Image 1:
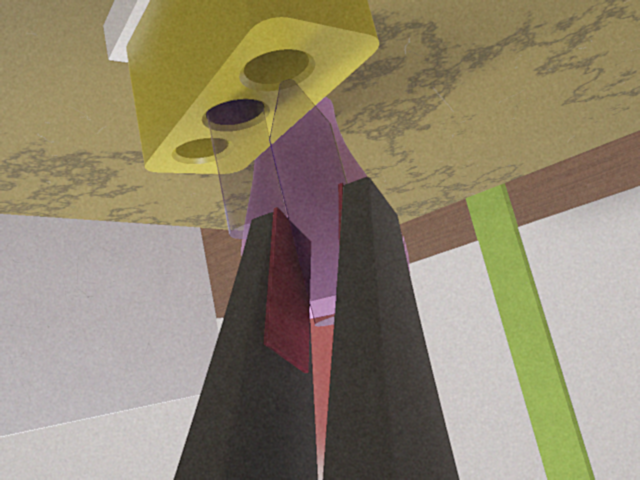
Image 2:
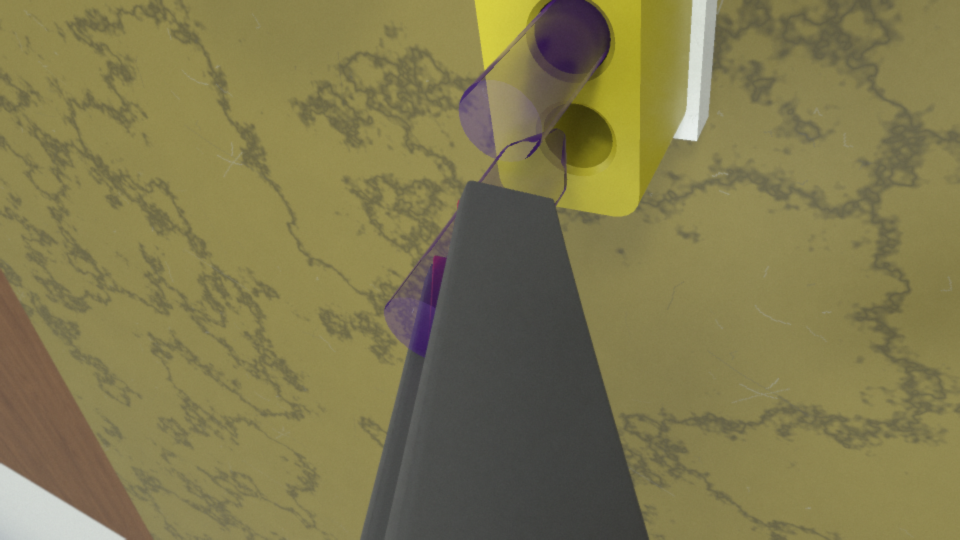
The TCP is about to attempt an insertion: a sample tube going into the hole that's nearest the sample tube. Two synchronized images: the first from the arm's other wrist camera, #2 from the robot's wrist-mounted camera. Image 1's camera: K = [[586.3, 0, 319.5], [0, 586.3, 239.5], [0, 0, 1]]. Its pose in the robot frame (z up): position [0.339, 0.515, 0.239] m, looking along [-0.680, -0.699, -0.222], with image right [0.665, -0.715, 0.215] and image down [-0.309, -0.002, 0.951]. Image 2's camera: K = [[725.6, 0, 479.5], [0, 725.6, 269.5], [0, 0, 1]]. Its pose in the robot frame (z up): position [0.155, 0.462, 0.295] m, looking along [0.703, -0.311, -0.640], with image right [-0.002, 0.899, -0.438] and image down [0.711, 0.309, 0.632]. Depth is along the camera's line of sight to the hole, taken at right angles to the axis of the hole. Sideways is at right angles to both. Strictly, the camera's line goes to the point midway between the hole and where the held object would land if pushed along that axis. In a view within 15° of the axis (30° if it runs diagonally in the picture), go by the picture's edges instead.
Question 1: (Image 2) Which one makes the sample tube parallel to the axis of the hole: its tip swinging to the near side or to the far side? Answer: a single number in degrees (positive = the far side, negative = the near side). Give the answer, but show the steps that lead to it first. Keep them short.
If it were straight, the sample tube would be seen about 38° from end-on
It's seen about 40° from end-on
Its back end leans 40 - 38 = 2° to the far side, so its tip points to the near side
So: 2

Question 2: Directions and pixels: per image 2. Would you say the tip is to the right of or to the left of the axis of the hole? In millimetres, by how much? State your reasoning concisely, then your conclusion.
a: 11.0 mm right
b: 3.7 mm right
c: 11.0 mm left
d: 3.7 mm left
Tip at x=557, y=136, hole at x=575, y=139
Gap along the axis ≈ 2.0 mm
Pushed straight in, it lands at x=560, y=131
Its miss has a component of 16.7 px left
Scale that way ≈ 4.53 px/mm
Offset = 16.7 / 4.53 = 3.7 mm
So: d
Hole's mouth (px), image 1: x=277, y=71
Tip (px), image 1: x=287, y=83
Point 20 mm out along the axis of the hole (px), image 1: x=294, y=146
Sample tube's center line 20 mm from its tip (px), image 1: x=306, y=155
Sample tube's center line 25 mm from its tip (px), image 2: x=510, y=205
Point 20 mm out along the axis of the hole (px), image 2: x=540, y=190
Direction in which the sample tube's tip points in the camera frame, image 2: [0.44, -0.66, 0.61]
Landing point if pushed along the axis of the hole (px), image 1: x=285, y=76

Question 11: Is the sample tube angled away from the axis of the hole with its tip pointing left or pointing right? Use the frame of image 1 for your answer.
Left

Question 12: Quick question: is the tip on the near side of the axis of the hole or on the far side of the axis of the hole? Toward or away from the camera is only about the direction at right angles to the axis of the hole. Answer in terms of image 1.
Far side

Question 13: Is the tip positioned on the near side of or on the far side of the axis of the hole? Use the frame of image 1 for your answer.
Far side
